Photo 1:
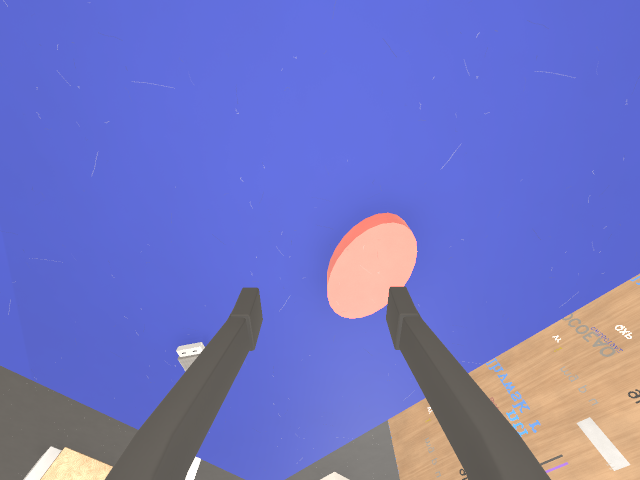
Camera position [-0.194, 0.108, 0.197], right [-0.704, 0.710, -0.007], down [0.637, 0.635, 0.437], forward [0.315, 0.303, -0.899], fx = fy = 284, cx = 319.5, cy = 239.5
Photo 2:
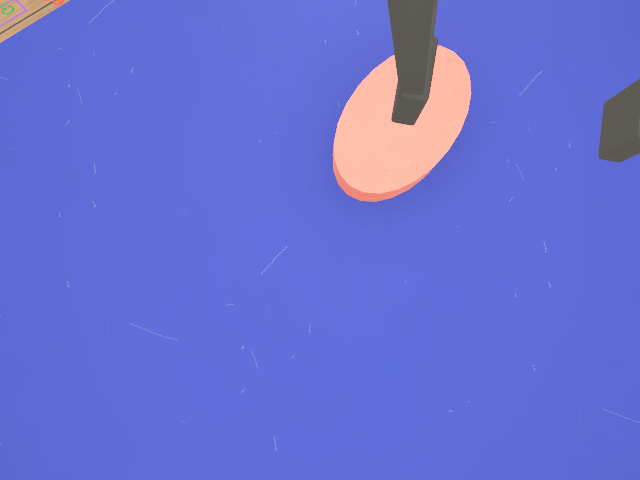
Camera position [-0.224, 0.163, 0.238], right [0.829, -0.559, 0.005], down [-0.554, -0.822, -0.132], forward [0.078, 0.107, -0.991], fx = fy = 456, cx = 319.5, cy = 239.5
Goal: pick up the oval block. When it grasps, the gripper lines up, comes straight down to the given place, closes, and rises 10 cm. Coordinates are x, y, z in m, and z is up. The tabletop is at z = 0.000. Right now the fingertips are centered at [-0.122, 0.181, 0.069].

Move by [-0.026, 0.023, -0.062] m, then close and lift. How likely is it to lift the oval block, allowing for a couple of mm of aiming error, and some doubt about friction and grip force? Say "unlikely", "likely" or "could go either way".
likely

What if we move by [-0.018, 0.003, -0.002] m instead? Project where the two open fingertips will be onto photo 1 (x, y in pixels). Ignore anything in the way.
[287, 287] and [415, 286]

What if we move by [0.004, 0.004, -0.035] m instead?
[271, 277] and [376, 277]
